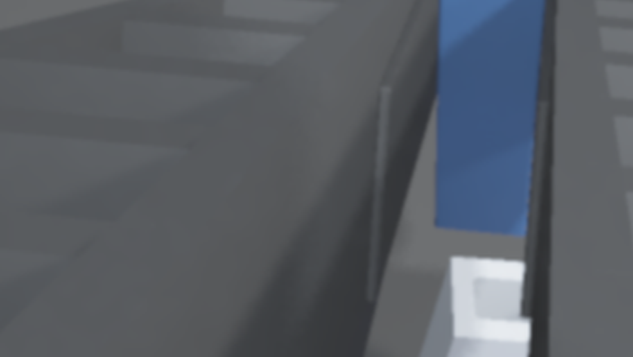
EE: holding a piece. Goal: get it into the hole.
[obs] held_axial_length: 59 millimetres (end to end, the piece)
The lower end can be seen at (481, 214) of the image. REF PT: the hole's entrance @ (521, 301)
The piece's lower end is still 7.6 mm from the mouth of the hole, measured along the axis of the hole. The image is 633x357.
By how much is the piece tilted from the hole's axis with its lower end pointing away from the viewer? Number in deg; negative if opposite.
4
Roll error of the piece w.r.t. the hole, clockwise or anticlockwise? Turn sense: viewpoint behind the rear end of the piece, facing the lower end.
Clockwise
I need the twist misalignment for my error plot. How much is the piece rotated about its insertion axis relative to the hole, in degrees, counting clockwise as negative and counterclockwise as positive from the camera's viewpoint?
-8°
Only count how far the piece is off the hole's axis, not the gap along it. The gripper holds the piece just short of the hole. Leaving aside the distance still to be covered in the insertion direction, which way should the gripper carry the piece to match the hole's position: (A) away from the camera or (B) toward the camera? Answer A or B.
B
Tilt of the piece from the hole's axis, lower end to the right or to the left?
Right
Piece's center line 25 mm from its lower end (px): (491, 27)
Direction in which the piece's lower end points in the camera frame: [-0.03, 0.77, 0.64]
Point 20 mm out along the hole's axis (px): (572, 165)
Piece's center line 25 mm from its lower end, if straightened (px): (543, 25)
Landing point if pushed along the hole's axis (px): (465, 263)
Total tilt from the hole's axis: 10°
